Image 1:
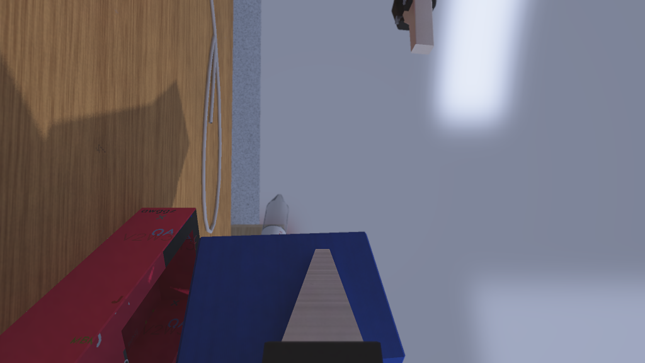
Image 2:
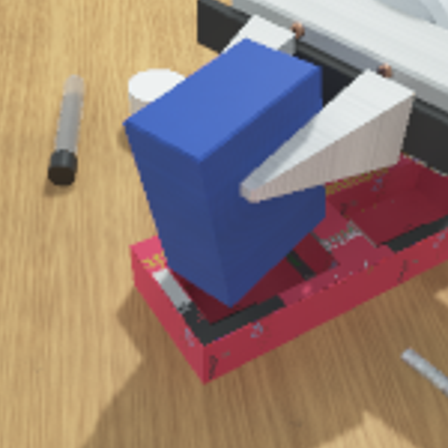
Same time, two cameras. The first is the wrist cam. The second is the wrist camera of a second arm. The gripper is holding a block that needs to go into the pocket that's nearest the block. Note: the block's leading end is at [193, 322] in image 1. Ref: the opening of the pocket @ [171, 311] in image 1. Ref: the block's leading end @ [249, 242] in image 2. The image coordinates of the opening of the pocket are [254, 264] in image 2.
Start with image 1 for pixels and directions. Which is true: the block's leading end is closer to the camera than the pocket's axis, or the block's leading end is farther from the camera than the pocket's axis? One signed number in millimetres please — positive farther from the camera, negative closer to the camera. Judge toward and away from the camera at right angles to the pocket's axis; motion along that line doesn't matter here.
2.4

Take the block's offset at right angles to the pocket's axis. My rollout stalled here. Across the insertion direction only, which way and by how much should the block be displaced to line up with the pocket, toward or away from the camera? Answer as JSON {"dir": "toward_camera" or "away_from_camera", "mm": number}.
{"dir": "toward_camera", "mm": 2.4}

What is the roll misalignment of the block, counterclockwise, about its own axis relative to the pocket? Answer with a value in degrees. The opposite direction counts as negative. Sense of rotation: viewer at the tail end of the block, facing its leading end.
16

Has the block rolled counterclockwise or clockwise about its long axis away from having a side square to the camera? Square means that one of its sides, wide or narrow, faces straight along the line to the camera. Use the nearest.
clockwise

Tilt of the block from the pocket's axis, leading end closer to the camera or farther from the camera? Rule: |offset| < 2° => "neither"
closer

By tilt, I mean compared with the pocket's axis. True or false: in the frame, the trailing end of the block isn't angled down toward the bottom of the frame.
True
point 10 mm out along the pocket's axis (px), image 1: [204, 311]
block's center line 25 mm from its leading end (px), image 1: [274, 317]
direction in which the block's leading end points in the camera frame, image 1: [-0.99, 0.01, -0.15]
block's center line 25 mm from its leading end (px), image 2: [239, 187]
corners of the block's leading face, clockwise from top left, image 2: [171, 268], [264, 188], [322, 218], [230, 306]
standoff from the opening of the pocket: 6.3 mm
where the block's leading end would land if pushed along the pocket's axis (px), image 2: [248, 256]
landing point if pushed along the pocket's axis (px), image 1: [173, 322]

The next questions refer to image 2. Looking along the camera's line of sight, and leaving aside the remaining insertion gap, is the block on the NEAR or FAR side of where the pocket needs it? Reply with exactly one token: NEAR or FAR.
FAR

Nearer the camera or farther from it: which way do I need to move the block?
Nearer the camera.
